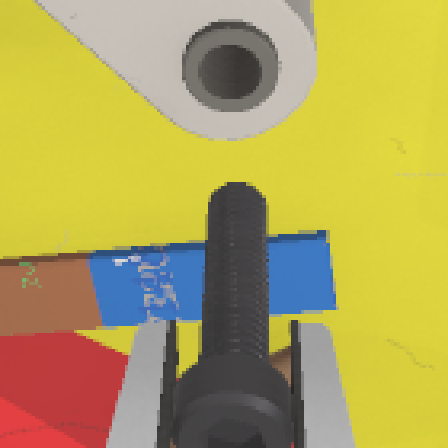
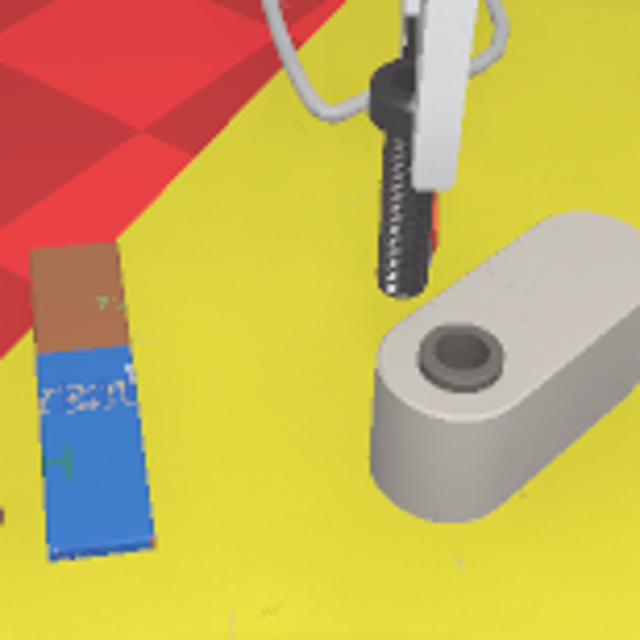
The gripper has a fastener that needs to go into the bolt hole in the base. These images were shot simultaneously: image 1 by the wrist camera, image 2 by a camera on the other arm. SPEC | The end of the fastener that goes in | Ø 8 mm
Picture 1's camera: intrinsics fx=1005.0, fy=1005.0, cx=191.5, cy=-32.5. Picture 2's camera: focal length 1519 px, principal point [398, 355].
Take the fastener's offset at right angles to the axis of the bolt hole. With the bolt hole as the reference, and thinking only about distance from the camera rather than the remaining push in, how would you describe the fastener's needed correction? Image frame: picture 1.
Closer to the camera
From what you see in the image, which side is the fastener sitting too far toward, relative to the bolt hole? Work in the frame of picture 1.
The right
